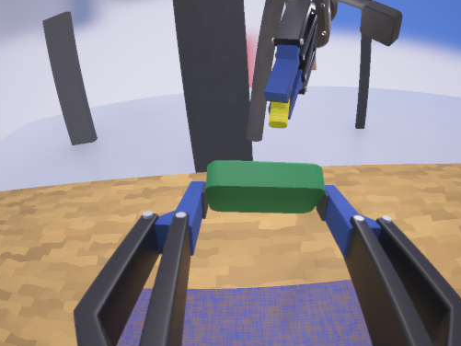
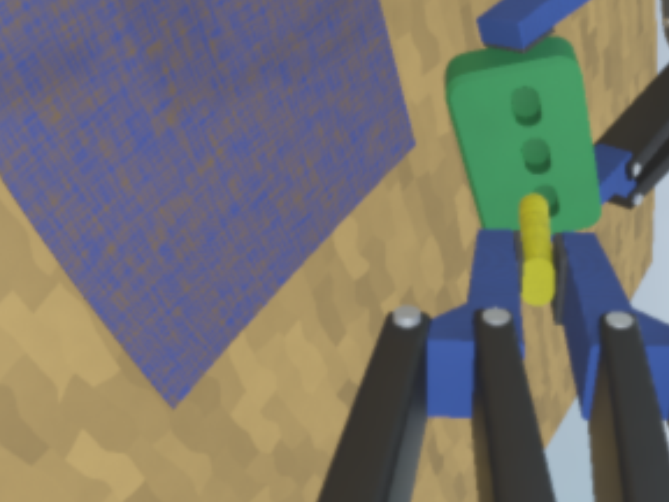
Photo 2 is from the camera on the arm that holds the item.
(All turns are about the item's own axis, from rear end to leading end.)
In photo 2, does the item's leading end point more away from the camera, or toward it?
away
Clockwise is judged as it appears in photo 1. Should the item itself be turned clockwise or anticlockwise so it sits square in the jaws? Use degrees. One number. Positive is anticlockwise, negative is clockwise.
5.3
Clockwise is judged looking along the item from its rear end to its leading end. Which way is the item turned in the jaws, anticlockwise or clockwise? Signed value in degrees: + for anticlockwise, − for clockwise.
5.3
